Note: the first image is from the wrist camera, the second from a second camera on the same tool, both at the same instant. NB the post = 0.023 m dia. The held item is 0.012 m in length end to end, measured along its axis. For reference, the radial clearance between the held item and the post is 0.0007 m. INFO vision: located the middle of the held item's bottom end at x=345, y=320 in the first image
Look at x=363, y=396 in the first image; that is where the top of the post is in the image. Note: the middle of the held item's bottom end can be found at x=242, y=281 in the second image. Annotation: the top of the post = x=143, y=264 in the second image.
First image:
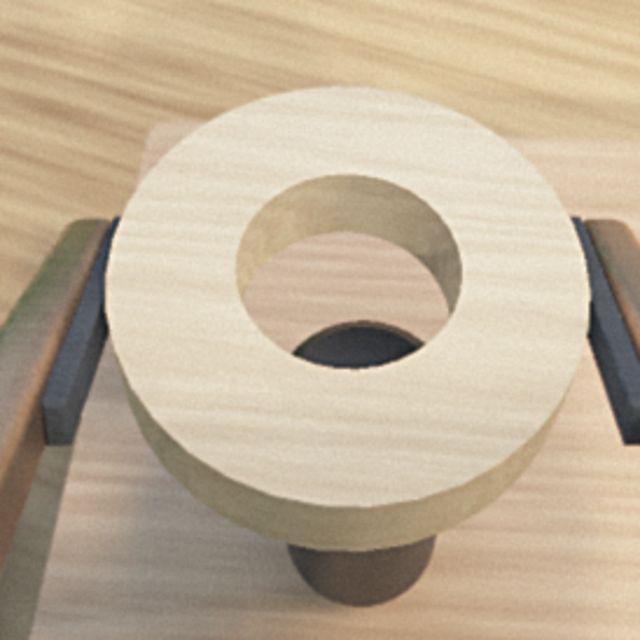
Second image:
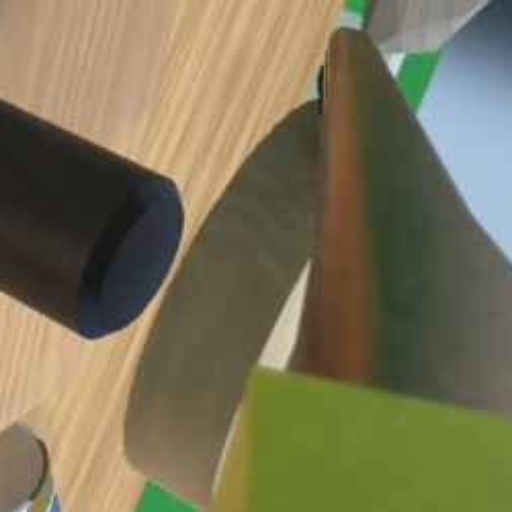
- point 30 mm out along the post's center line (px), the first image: x=367, y=264
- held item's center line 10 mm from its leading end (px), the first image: x=348, y=273
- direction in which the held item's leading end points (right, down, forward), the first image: [-0.04, 0.68, 0.73]
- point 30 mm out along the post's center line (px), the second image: x=350, y=370
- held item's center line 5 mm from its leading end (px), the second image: x=276, y=299
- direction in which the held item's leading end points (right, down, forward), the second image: [-0.87, -0.40, 0.29]
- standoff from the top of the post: 12.5 mm
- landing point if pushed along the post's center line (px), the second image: x=160, y=240
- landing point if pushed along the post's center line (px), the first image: x=345, y=371
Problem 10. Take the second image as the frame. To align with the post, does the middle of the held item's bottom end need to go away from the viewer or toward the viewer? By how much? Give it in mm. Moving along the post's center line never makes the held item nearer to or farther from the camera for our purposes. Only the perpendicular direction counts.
toward, 1.5 mm
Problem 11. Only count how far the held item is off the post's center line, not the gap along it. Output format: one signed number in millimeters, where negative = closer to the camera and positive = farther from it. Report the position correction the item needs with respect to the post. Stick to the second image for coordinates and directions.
-1.5
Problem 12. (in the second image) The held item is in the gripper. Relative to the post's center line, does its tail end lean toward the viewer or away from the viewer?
away
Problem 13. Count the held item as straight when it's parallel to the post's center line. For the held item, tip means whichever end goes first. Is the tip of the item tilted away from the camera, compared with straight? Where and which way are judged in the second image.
No
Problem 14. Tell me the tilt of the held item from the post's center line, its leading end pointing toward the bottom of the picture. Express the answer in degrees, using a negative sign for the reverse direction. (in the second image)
-1.4
